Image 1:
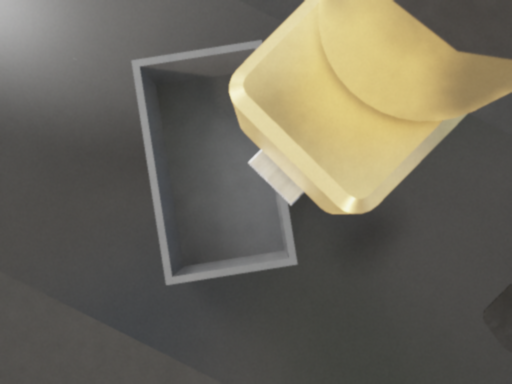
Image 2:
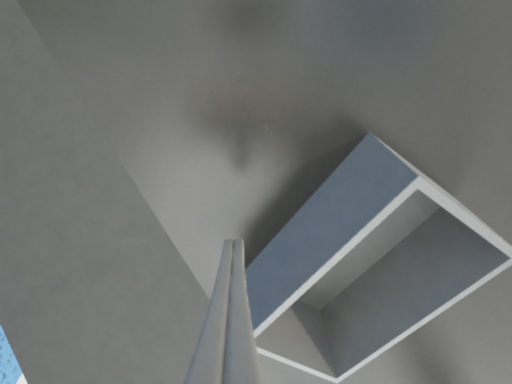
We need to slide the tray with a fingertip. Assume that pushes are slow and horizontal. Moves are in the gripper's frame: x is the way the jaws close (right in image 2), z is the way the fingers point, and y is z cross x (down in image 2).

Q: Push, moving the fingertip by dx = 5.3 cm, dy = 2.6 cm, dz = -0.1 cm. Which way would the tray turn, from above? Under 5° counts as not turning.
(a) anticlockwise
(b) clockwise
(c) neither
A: c

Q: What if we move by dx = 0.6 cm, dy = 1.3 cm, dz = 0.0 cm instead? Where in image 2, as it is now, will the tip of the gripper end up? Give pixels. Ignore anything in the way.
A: [247, 265]

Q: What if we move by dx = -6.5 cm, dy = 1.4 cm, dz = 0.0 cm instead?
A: [104, 272]
